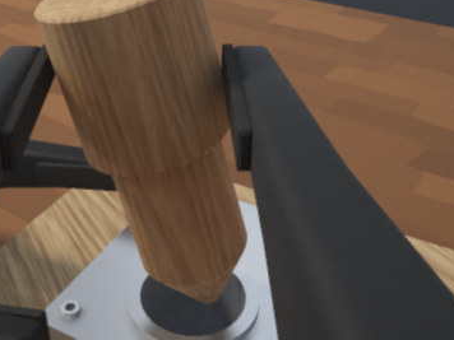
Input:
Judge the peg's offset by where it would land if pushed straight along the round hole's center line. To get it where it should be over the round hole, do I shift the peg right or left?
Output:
left
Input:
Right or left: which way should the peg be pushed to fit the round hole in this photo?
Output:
It should be pushed to the left.
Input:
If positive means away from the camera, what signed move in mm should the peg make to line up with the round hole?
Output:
+1 mm
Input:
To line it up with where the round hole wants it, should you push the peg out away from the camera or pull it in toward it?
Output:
Push out
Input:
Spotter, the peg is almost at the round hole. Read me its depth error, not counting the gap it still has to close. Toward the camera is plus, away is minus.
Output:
+1 mm
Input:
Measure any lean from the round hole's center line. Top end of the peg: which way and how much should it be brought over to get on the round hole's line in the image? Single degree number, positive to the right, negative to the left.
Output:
15°
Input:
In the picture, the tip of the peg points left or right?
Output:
right
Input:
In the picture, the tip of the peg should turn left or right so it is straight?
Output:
left
